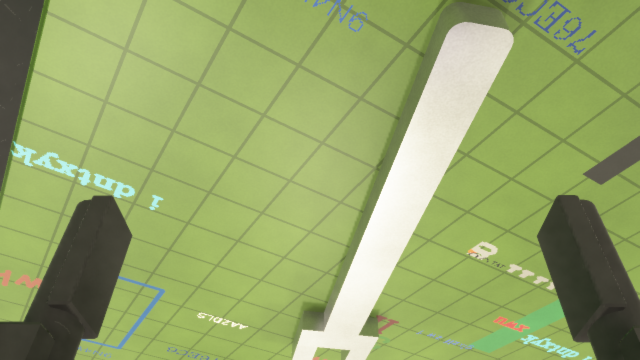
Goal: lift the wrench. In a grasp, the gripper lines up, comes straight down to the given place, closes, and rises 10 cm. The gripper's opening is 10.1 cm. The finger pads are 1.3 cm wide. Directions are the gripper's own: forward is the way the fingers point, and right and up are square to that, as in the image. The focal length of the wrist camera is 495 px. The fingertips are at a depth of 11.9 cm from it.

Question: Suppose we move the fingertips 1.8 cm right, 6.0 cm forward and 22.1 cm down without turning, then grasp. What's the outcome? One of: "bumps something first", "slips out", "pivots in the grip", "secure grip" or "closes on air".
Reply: pivots in the grip

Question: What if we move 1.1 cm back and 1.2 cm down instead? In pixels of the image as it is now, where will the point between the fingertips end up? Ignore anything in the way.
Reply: [332, 282]

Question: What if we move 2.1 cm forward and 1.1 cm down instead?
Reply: [332, 181]

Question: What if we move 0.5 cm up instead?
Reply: [332, 201]
